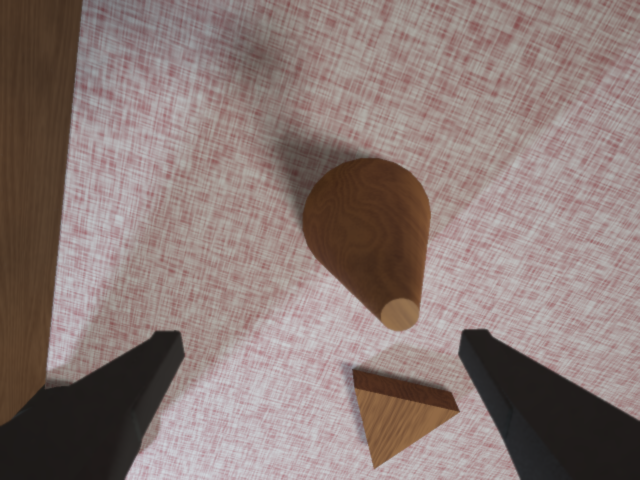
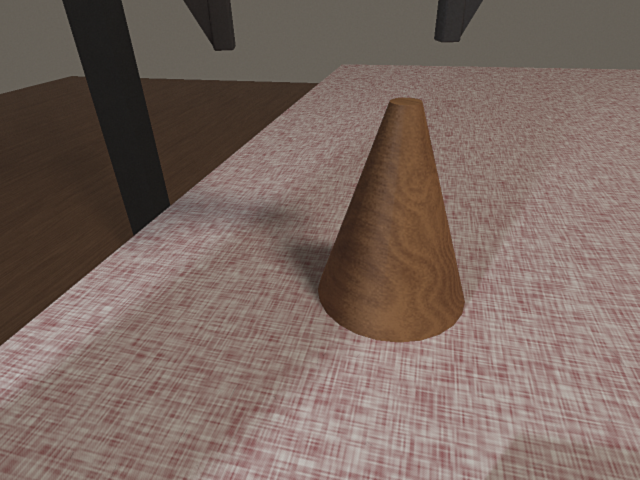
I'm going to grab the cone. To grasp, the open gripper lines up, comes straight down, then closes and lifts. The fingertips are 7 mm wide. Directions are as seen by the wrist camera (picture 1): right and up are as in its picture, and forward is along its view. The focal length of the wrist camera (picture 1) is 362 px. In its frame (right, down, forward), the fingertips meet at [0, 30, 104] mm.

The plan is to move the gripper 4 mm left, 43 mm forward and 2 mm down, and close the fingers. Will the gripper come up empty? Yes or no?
Yes
